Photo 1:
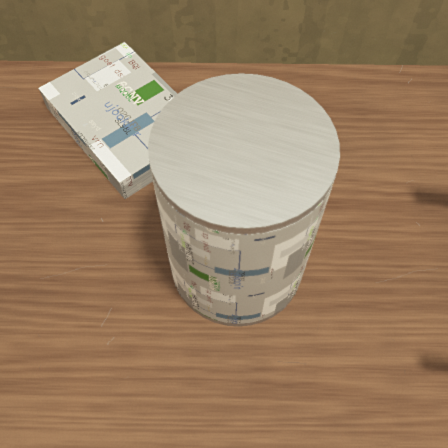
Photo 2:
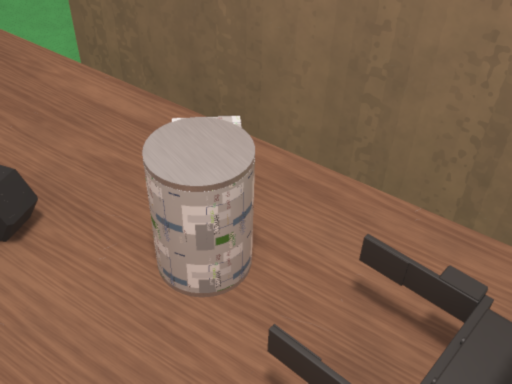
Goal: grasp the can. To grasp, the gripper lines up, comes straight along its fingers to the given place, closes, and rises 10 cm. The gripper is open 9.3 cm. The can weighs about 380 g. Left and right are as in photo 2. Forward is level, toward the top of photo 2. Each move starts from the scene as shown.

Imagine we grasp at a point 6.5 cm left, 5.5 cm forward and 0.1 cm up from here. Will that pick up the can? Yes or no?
No

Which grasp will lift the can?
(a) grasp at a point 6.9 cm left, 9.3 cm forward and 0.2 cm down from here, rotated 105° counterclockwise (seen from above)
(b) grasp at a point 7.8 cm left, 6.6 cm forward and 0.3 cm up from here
(b)

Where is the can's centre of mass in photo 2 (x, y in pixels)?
[202, 209]
